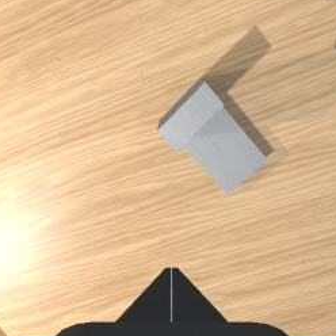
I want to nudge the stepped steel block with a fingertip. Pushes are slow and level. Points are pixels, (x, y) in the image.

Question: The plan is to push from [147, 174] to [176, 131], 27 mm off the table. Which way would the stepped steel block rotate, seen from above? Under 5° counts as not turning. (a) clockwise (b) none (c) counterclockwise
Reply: a
